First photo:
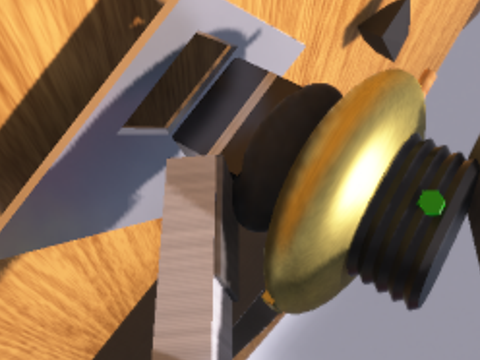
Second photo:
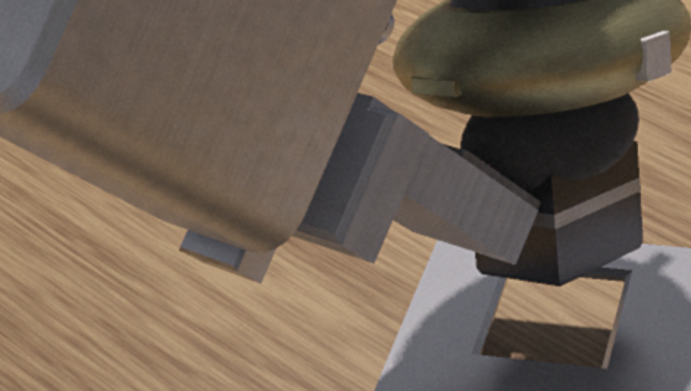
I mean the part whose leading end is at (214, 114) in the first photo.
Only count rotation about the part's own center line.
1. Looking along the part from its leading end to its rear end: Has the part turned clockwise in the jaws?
Yes
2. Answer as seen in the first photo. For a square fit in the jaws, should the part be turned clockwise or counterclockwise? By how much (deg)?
Clockwise, 11°
